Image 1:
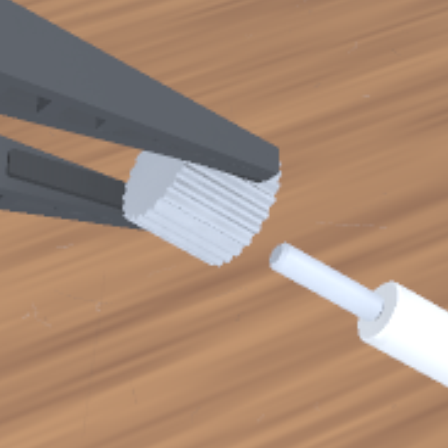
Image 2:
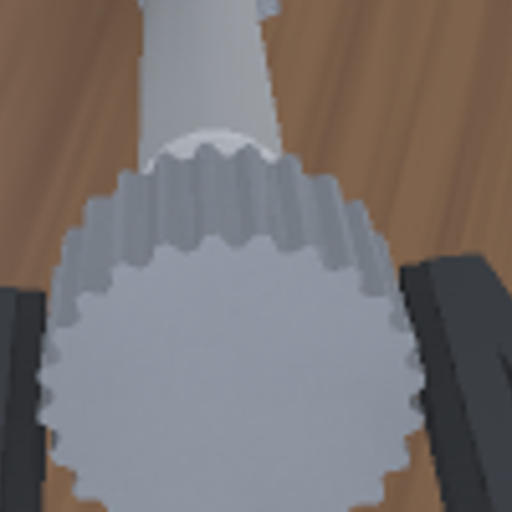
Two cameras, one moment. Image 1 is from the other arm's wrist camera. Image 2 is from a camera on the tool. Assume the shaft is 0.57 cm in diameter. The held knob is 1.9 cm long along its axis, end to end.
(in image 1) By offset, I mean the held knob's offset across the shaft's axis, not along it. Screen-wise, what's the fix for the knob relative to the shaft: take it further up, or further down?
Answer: Take it further down on the screen.

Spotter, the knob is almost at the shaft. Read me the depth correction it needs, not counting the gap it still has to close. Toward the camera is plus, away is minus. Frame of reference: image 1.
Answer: +2.6 mm

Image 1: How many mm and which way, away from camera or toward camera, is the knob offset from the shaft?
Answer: 2.6 mm away from the camera.
